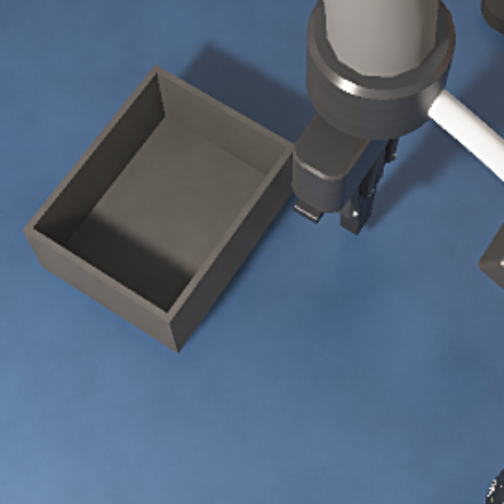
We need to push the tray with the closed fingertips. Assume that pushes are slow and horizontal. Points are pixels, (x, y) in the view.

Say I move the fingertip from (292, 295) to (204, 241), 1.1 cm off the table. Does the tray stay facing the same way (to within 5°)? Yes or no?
Yes
